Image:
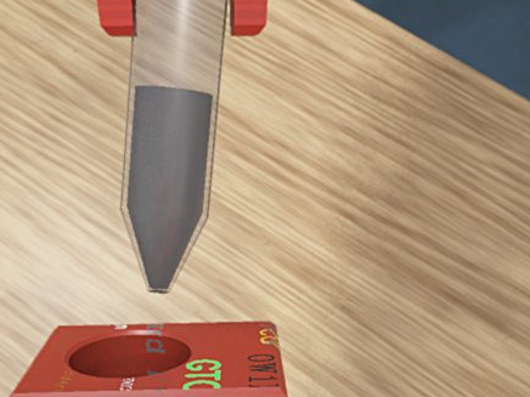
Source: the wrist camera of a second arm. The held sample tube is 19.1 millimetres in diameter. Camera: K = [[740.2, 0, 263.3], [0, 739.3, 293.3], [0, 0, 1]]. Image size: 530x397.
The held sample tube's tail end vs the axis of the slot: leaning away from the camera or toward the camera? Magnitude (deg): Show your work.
If it were straight, the held sample tube would be seen about 73° from end-on
It's seen about 81° from end-on
Its tail end leans 81 - 73 = 8° away from the camera, so its tip points toward the camera
So: 8° away

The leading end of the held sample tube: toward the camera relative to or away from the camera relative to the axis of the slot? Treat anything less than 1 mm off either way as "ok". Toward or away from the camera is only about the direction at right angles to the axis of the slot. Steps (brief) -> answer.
Tip at [158, 291], slot at [130, 352]
Gap along the axis ≈ 0.6 mm
Pushed straight in, it lands at [158, 294]
Its miss has a component of 55.3 px away from the camera
Scale that way ≈ 1.66 px/mm
Offset = 55.3 / 1.66 = 33.3 mm
So: away

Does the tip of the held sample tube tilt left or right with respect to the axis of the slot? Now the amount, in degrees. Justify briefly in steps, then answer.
Tip at [158, 291]
50 mm back along its center line: [176, 56]
If it were straight, that would be at [145, 51]
The difference has a component of 32.8 px right
At about 4.95 px/mm, that's 32.8 / 4.95 = 6.6 mm
Its tail end leans asin(6.6 / 50) = 8° that way, so its tip points left
So: 8° left

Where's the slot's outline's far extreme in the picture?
[130, 331]

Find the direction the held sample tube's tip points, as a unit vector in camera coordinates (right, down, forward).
[-0.10, 0.98, 0.15]
